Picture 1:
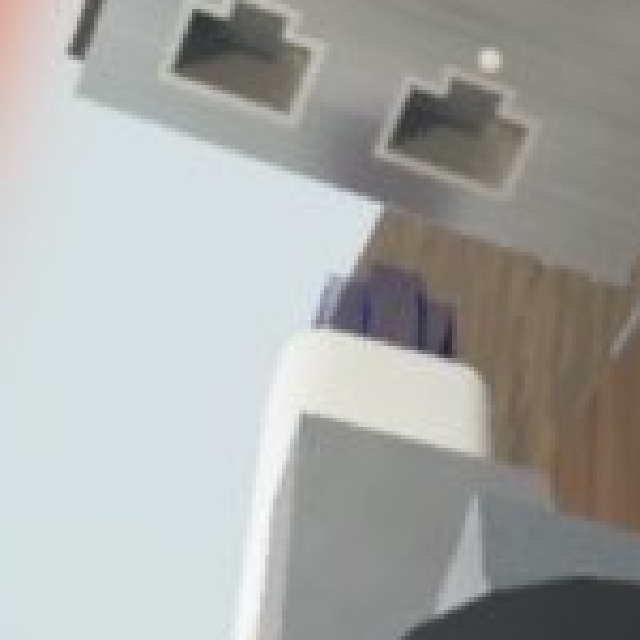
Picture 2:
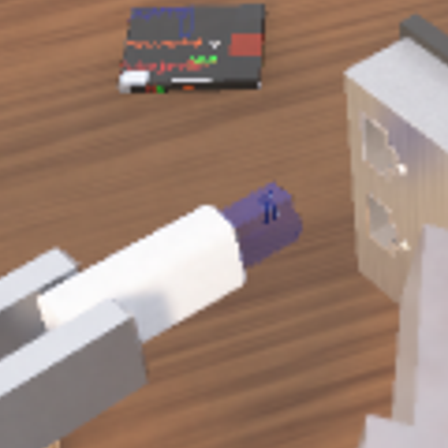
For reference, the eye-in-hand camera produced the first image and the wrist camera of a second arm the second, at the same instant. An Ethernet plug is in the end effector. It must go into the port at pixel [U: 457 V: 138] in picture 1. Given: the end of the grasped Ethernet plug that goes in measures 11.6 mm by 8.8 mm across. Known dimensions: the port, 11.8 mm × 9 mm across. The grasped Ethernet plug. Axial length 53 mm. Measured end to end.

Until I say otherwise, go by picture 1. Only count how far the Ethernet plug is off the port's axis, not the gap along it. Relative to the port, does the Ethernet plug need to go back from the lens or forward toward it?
Forward toward the lens, 12 mm.
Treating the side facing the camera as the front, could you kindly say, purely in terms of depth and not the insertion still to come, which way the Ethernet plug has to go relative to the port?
Toward the front
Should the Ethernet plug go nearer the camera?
Yes
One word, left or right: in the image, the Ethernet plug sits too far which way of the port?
left
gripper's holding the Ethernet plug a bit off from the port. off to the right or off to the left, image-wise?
to the left
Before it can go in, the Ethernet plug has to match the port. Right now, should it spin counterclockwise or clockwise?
clockwise
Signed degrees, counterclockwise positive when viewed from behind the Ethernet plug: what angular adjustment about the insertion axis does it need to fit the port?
-5
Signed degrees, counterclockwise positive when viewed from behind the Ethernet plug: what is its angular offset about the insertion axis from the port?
+5
